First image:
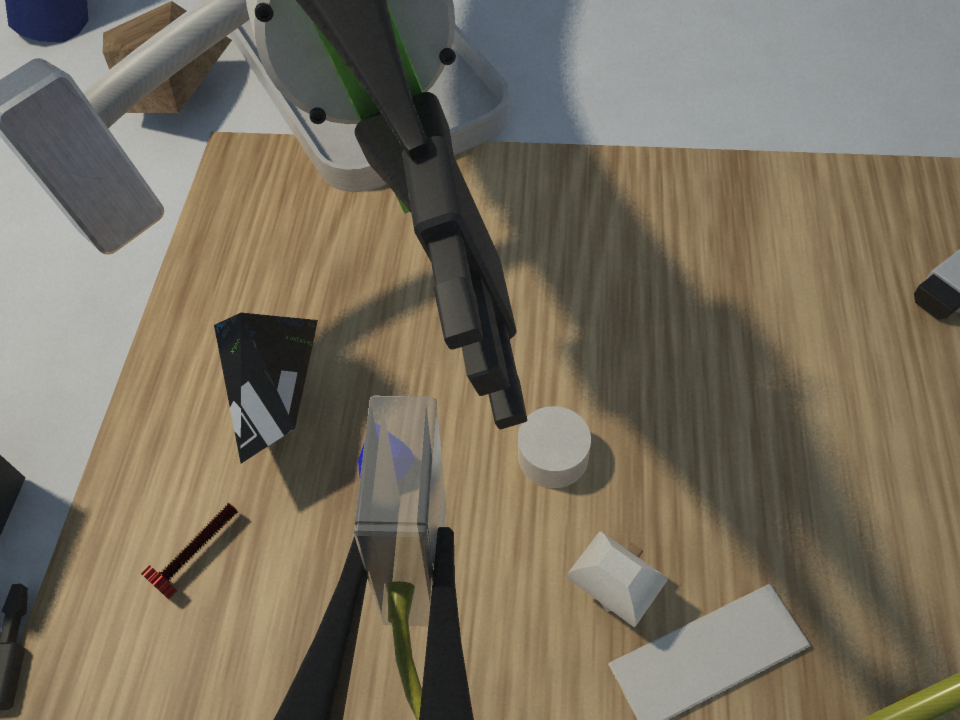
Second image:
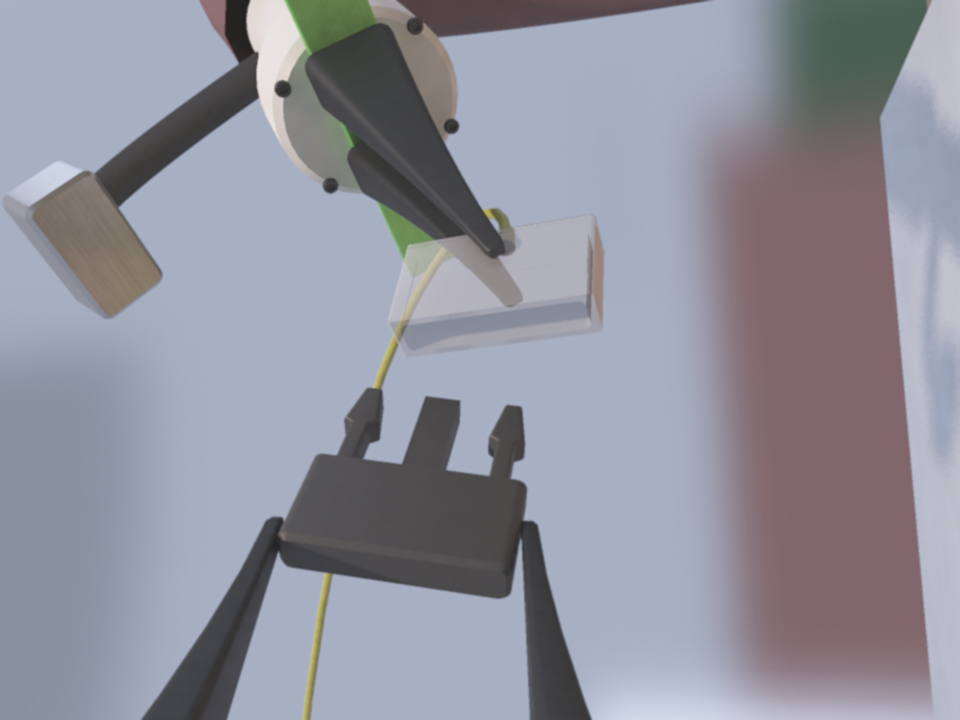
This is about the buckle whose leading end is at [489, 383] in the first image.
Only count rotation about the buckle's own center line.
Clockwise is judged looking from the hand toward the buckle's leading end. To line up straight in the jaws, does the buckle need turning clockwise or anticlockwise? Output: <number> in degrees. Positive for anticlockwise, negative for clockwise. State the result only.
+1

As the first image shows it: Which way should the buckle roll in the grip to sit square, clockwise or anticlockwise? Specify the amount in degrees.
Clockwise, 1 degree
